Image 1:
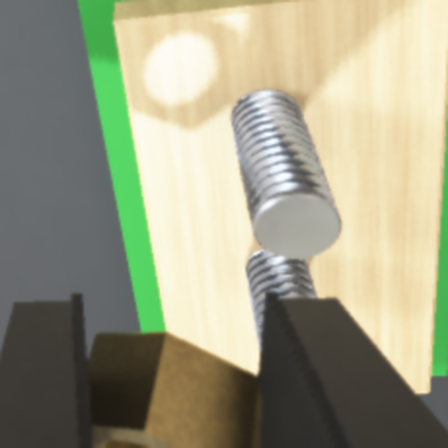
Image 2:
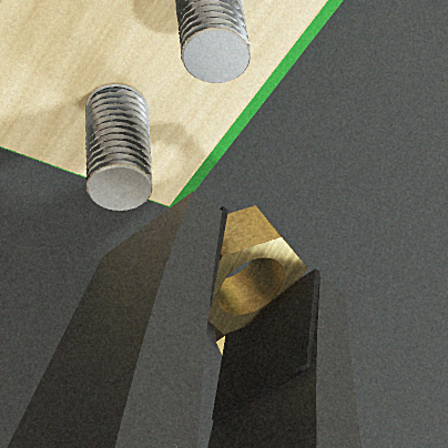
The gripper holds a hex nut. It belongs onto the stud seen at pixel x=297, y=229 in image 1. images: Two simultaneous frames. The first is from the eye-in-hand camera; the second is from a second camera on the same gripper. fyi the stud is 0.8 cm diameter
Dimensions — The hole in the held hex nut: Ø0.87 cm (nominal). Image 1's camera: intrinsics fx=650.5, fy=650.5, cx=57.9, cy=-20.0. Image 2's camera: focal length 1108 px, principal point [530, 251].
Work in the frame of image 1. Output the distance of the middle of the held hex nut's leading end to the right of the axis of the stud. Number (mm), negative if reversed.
-11.5
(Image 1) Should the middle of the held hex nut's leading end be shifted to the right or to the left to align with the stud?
Right
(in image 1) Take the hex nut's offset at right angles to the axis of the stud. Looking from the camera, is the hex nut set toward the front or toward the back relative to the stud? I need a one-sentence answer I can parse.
It is set toward the back.
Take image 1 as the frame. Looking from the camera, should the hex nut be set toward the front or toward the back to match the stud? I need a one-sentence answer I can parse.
It should be set toward the front.
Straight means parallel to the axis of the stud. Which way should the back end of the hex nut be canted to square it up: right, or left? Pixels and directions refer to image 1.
It should be canted right.
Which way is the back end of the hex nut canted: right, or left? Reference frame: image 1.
It's canted left.
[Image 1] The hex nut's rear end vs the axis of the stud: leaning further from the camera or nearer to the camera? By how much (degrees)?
Further, 14°
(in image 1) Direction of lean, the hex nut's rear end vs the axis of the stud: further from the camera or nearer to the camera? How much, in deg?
Further, 14°
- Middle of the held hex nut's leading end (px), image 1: [180, 371]
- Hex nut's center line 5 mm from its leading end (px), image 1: [166, 441]
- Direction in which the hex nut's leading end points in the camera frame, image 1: [0.33, -0.63, 0.70]
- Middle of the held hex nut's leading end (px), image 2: [226, 252]
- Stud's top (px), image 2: [120, 189]
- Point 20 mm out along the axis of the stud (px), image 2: [124, 309]
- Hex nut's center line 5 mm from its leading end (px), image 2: [245, 277]
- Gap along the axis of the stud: 10.1 mm
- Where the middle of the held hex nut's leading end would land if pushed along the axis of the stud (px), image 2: [219, 196]
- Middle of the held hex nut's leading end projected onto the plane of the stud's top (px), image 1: [174, 269]
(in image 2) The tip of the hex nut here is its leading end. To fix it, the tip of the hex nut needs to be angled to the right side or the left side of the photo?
It needs to be angled to the right side.
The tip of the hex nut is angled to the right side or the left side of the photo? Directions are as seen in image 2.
It is angled to the left side.
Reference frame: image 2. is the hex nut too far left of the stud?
no
